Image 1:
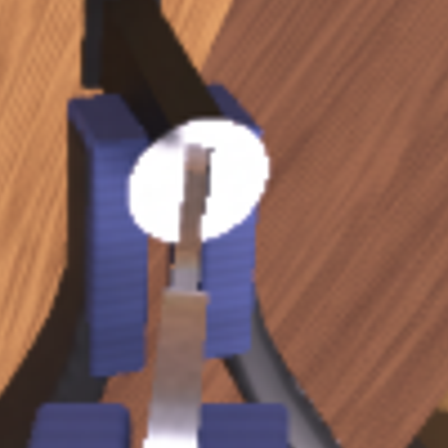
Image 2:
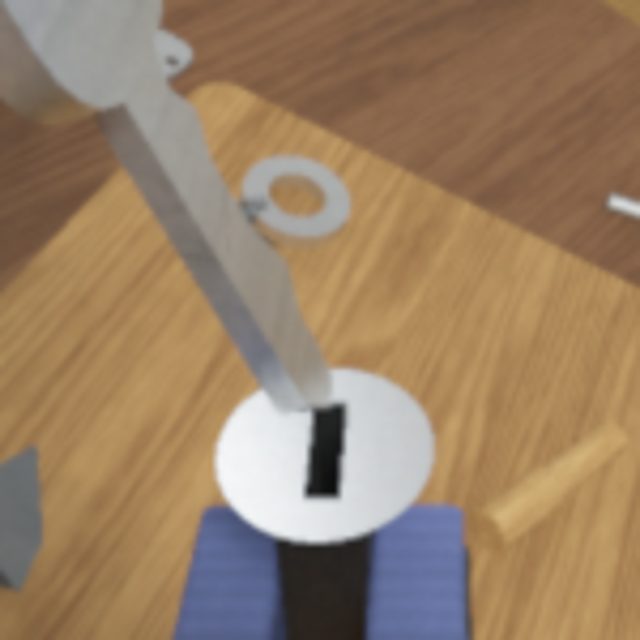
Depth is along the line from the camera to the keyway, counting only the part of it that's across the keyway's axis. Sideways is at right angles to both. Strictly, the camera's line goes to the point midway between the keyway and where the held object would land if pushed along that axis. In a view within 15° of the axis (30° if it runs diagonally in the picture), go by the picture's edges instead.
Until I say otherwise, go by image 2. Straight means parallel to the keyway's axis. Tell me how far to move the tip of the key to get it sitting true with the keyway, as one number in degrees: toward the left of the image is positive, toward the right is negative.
20°

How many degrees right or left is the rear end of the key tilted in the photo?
20° left.

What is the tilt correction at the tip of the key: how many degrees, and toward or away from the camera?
3° away from the camera

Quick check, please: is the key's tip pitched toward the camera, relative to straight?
Yes

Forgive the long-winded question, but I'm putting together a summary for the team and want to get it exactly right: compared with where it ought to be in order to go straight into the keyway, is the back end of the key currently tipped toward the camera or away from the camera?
Away

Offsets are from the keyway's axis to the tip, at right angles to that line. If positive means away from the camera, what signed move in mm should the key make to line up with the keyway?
-3.8 mm
